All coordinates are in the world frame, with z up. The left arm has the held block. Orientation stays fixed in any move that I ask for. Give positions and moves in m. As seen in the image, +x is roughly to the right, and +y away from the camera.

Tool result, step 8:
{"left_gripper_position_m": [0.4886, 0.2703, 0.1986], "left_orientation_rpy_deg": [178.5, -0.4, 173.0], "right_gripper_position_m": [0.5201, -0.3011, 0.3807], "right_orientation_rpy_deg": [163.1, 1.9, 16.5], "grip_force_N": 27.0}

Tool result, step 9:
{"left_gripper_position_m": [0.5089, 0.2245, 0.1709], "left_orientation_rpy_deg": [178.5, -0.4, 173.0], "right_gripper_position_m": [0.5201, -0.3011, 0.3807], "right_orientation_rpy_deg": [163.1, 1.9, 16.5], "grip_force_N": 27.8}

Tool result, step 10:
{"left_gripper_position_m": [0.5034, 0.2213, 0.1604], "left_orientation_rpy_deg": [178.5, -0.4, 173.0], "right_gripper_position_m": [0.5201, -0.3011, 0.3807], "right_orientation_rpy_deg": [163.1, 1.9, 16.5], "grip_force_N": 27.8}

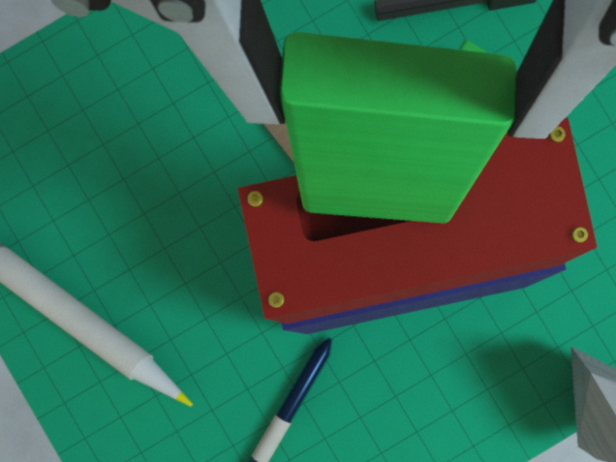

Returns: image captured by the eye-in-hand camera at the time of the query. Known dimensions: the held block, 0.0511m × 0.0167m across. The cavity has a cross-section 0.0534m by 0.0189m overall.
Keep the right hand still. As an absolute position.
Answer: [0.5201, -0.3011, 0.3807]
